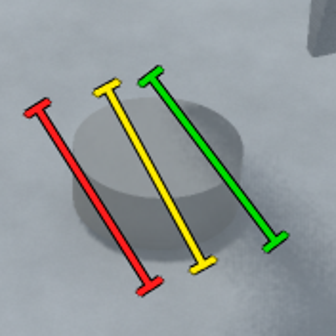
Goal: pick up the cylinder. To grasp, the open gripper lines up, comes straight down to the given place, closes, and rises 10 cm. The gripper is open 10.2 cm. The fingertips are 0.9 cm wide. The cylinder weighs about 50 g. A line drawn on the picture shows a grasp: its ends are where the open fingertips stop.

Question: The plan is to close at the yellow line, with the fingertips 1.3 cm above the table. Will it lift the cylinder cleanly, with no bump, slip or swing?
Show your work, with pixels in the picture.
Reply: Open fingertips: (106, 87) and (203, 265)
Way in: clear.
The fingers overlap it by 0.9 cm from their tips.
Width at the pads: 5.6 cm
Once gripped, the pads press on it head-on.
Weight: about 50 g
Center of mass: (156, 171), 0.2 cm horizontally from the middle of where it's gripped
The pads can hold that.
Answer: Yes.
